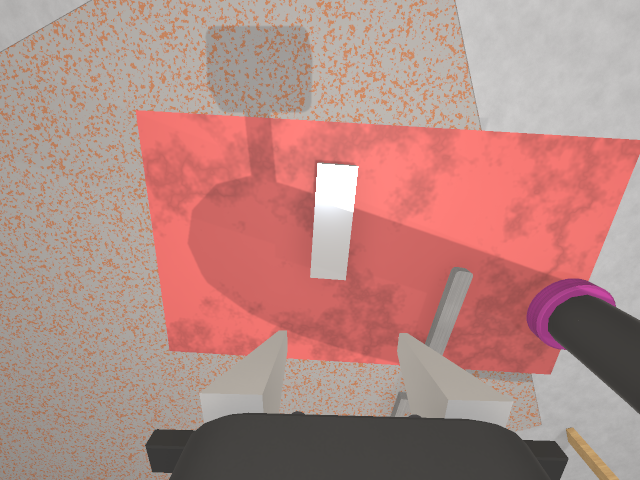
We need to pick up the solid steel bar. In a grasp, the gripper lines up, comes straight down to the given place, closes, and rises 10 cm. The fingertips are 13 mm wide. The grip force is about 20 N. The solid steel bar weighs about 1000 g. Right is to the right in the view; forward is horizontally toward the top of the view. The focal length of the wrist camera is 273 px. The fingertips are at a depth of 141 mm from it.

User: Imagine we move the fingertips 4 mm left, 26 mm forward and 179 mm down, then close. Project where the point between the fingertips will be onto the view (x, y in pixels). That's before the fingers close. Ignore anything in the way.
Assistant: (330, 214)

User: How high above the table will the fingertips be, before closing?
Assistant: 7 mm

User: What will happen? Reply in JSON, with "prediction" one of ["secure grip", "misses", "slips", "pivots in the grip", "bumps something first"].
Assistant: {"prediction": "secure grip"}

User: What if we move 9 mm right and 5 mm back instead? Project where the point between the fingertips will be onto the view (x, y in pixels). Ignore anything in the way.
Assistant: (359, 348)

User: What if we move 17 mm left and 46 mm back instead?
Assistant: (310, 408)

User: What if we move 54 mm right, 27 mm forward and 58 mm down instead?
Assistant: (418, 252)

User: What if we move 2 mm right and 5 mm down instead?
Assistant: (346, 335)

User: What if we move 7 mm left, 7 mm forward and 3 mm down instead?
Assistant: (328, 326)

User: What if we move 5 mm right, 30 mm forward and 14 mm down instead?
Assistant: (352, 276)

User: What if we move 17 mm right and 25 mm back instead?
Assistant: (373, 379)

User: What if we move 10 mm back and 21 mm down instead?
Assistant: (340, 331)
